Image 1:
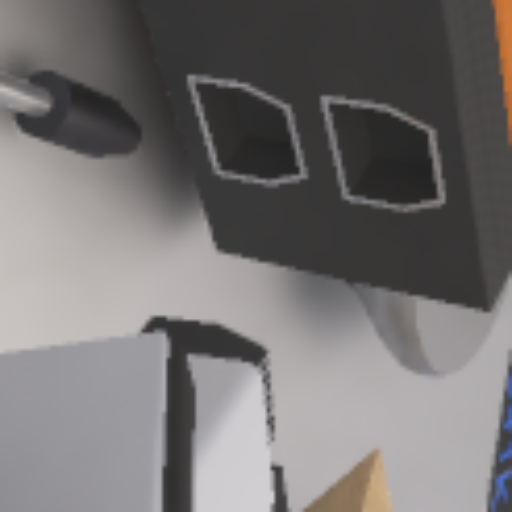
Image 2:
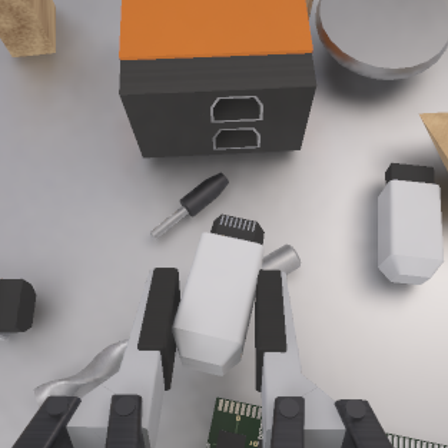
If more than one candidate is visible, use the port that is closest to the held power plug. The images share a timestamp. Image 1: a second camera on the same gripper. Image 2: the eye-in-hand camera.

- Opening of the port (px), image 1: (385, 157)
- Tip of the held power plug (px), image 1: (216, 383)
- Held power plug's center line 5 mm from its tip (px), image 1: (200, 406)
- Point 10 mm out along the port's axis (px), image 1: (355, 205)
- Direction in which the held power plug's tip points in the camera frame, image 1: [0.37, -0.42, 0.83]
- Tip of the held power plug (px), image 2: (239, 228)
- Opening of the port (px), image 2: (236, 109)
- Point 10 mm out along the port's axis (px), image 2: (238, 133)
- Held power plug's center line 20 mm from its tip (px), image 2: (224, 283)
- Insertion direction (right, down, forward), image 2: [-0.07, -0.91, 0.41]
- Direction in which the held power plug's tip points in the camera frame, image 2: [0.22, -0.81, 0.55]
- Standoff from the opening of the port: 45 mm
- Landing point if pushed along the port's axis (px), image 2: (231, 112)
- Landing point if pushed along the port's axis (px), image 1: (370, 144)
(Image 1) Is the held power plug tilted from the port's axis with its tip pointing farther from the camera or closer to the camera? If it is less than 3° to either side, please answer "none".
Farther
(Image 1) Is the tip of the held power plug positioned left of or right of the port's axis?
Left
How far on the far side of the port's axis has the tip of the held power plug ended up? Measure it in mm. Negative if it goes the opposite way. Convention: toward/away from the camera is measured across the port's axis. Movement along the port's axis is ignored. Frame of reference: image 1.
-1
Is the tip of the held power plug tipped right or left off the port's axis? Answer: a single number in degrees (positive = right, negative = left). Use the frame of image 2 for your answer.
16
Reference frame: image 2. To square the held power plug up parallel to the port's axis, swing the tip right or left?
Left
